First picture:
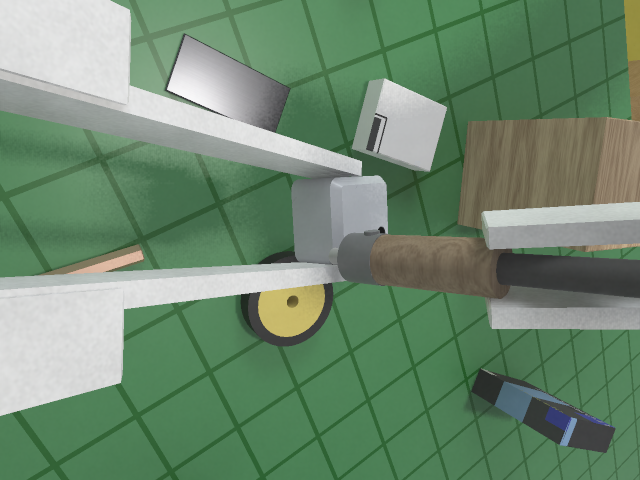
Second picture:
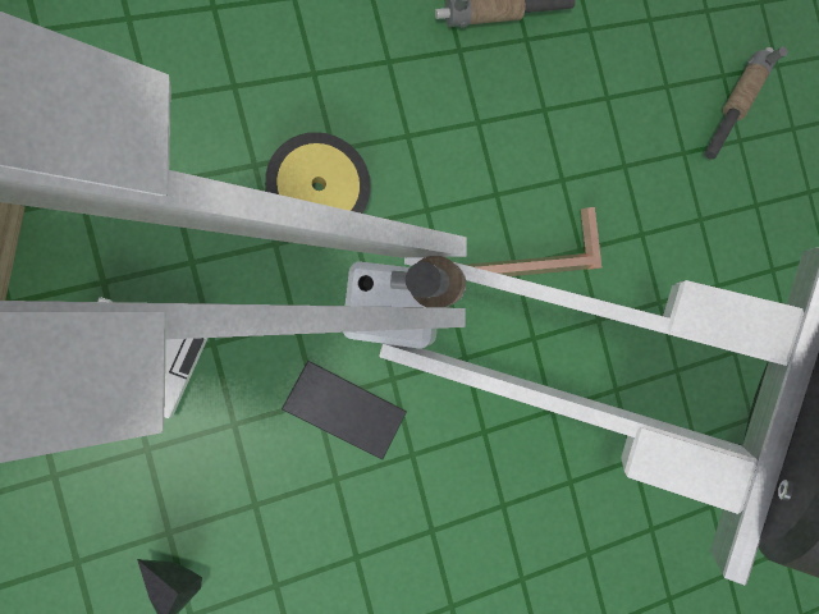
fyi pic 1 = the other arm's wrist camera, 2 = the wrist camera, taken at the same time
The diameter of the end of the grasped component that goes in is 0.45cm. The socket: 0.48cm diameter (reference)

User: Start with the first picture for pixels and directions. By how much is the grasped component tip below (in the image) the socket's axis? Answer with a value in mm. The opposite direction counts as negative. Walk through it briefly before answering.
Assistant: Tip at [333, 255], socket at [381, 234]
Gap along the axis ≈ 0.3 mm
Pushed straight in, it lands at [333, 255]
Its miss has a component of 23.6 px toward the bottom of the picture
Scale that way ≈ 3.48 px/mm
Offset = 23.6 / 3.48 = 6.8 mm
Answer: 6.8
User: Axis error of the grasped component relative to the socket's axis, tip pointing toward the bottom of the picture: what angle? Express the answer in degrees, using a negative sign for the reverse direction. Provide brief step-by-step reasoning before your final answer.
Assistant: Tip at [333, 255]
50 mm back along its center line: [527, 270]
If it were straight, that would be at [532, 270]
The difference has a component of 0.1 px toward the top of the picture
At about 5.03 px/mm, that's 0.1 / 5.03 = 0.0 mm
Its back end leans asin(0.0 / 50) = 0° that way
Answer: 0
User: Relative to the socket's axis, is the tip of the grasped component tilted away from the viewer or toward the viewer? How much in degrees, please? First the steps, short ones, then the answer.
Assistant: If it were straight, the grasped component would be seen about 53° from end-on
It's seen about 50° from end-on
Its back end leans 53 - 50 = 3° toward the viewer, so its tip points away from the viewer
Answer: 3° away
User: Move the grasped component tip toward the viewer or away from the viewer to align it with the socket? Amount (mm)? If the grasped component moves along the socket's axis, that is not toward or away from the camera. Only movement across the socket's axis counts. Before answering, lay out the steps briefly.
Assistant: The first picture: tip at [333, 255], socket at [381, 234]
The second picture: tip at [445, 284], socket at [365, 283]
Let g be the gap along the axis, d the offset away from the first picture's camera, and s the offset downward in the first picture
s ≈ 6.8 mm
In the first picture it looks -12.3 mm out along the axis: 0.86 g + 0.52 d - 0.01 s = -12.3
In the second picture it looks -24.1 mm out along the axis: 0.25 g + 0.96 d - 0.16 s = -24.1
Solving: g = 0.3 mm, d = -24.1 mm
Answer: 24.1 mm away
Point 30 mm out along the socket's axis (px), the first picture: [477, 238]
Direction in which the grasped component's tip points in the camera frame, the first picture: [-0.74, -0.03, 0.67]
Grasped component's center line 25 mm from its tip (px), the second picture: [440, 283]
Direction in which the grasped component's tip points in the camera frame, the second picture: [0.11, -0.03, 0.99]
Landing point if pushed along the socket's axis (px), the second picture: [446, 284]
